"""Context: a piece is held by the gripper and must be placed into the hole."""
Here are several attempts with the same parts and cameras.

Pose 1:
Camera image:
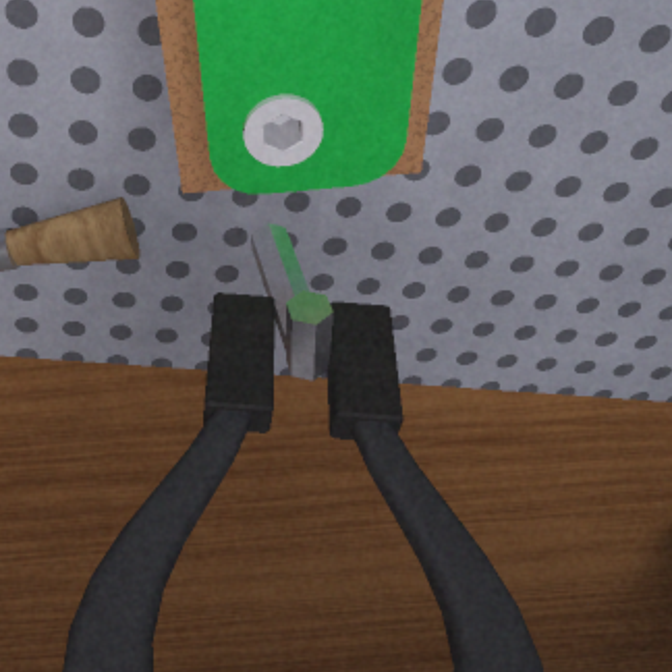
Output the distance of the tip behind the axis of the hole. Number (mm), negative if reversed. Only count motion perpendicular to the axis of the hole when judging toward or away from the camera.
+12
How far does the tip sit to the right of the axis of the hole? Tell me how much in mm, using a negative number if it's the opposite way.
-6
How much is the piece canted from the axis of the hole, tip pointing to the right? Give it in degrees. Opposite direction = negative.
-8
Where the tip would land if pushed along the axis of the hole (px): [261, 184]
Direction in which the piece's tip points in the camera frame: [-0.20, -0.72, 0.67]
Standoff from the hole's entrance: 17 mm

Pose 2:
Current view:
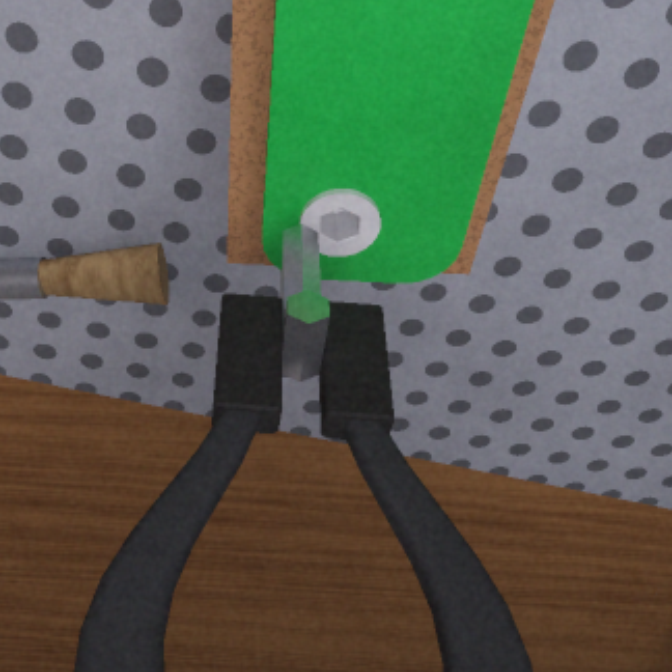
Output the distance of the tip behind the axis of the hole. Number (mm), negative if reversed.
+1
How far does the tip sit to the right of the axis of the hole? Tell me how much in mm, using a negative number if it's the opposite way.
-8
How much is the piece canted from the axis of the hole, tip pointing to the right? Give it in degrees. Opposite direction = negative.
0
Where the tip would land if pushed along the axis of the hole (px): [299, 231]
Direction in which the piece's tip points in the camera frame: [0.05, -0.71, 0.70]
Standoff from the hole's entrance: 2 mm

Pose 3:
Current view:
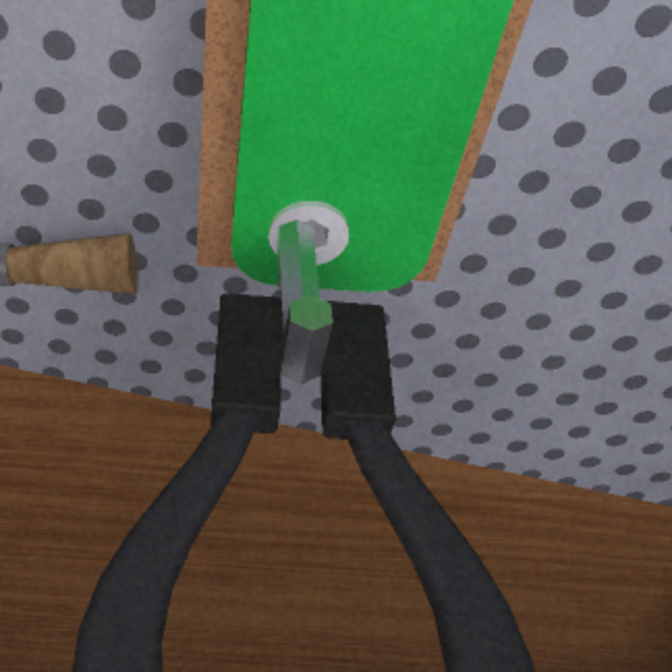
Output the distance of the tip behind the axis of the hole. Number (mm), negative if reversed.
-2
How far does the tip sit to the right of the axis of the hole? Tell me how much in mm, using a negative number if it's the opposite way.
-3
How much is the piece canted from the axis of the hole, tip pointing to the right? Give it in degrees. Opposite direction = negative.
-2
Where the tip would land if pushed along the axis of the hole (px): [294, 228]
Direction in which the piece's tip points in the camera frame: [0.01, -0.76, 0.65]
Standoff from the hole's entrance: 1 mm

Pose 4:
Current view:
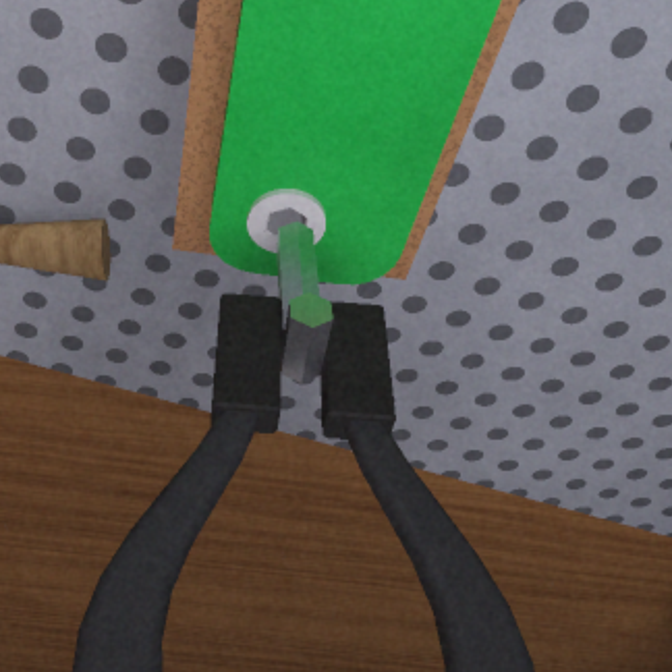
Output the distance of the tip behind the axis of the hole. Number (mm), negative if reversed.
-1
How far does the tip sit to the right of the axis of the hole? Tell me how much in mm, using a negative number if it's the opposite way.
+2
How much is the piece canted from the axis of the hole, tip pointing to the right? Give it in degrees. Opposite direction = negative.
-3
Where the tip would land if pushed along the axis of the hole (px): [294, 220]
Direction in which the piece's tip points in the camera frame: [0.01, -0.74, 0.67]
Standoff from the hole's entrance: 4 mm

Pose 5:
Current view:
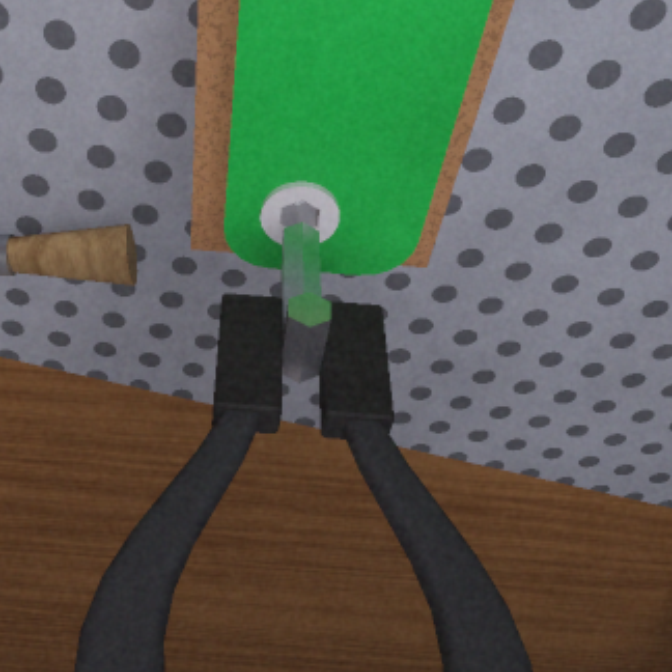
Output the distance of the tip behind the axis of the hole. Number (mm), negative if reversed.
0
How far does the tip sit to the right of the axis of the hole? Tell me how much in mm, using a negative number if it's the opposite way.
0
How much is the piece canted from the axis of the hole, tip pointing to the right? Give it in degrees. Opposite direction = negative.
0
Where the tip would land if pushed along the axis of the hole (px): [299, 218]
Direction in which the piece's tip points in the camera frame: [0.05, -0.73, 0.68]
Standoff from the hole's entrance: 5 mm

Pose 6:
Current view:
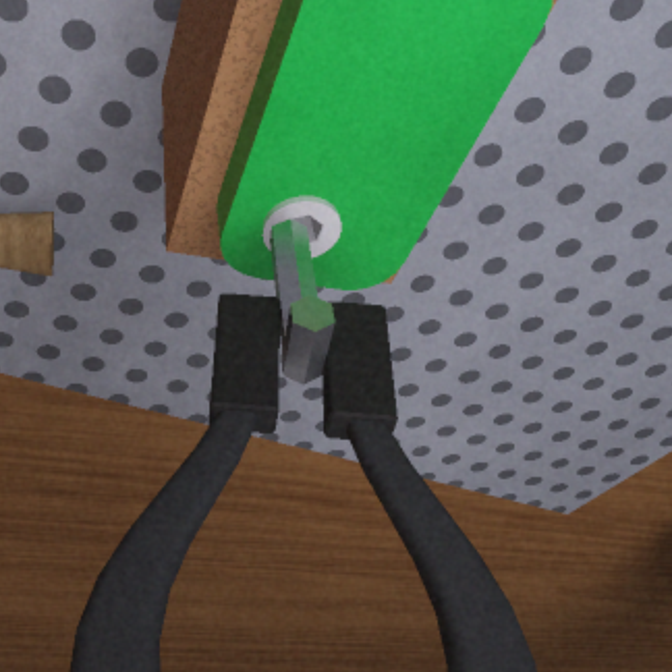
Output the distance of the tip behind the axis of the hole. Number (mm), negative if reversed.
-3
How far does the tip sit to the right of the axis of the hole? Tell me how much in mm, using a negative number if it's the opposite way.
-3
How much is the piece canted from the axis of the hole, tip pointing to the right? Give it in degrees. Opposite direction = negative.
+2
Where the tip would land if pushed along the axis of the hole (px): [286, 222]
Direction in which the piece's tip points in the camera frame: [-0.04, -0.76, 0.64]
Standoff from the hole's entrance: 3 mm

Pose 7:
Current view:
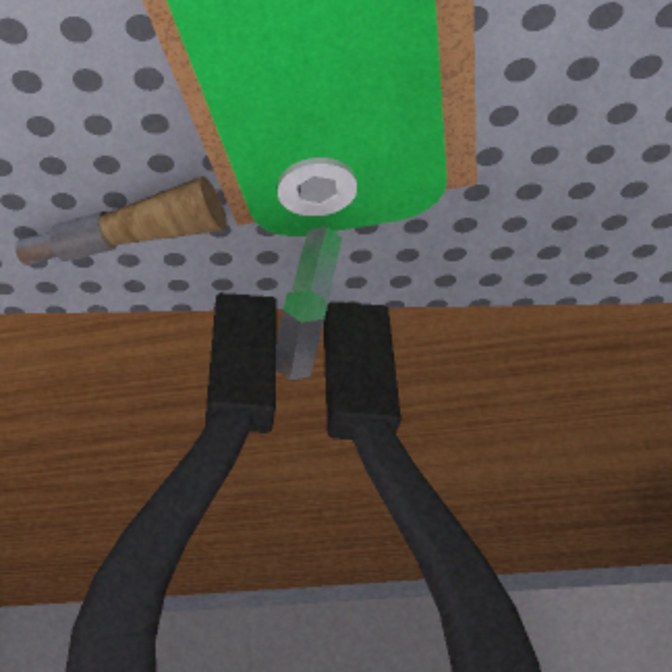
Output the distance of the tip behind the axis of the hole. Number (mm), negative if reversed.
+3
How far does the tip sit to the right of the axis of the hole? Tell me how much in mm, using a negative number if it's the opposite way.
+1
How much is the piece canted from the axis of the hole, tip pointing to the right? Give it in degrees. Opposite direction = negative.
+12
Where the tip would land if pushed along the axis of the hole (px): [320, 200]
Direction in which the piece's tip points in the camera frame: [0.24, -0.69, 0.69]
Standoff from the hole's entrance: 10 mm
